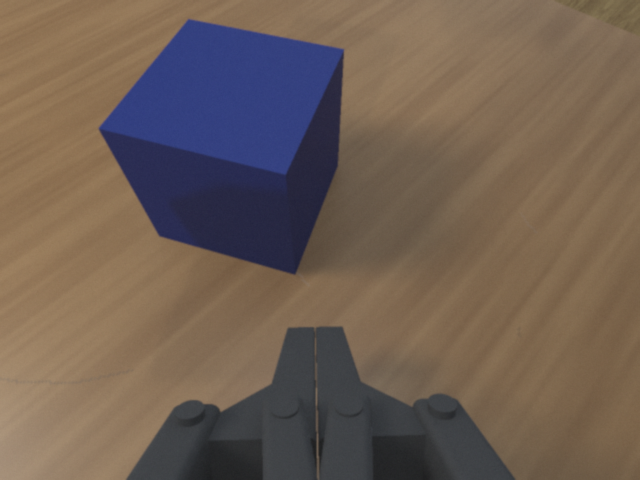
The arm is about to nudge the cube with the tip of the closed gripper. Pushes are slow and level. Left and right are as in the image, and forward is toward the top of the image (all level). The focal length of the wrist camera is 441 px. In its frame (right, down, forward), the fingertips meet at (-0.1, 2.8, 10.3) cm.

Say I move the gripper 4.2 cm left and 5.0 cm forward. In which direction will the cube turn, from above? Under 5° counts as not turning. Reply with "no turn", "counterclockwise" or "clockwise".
clockwise
